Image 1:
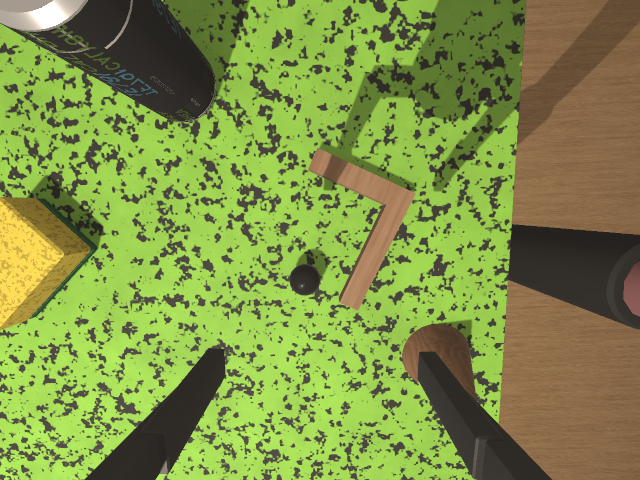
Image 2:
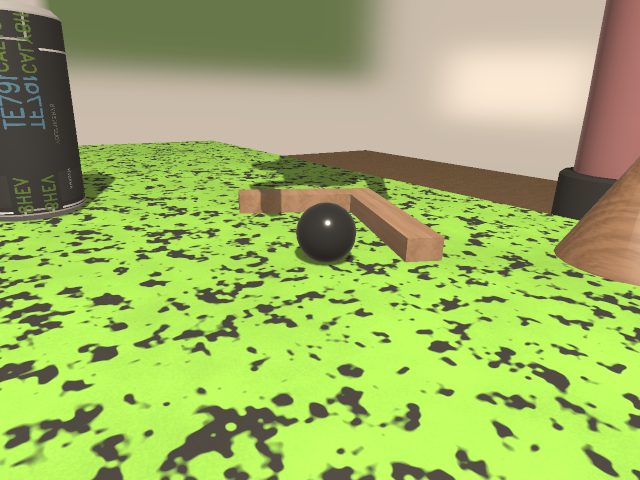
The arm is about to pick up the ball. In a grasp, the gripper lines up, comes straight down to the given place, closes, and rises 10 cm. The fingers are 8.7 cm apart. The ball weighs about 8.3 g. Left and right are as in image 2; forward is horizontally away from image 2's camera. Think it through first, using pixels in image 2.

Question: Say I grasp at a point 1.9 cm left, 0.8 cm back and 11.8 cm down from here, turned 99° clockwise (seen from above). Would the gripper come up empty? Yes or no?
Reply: Open fingertips: [283, 208] and [365, 258]
Their height above the table: 1.6 cm
Way in: clear.
The fingers overlap it by 1.3 cm from their tips.
Width at the pads: 2.9 cm
Once gripped, the pads press on it about 10° from head-on.
Weight: about 8.3 g
Center of mass: [326, 232], 0.4 cm horizontally from the middle of where it's gripped
The pads can hold that.
Answer: No
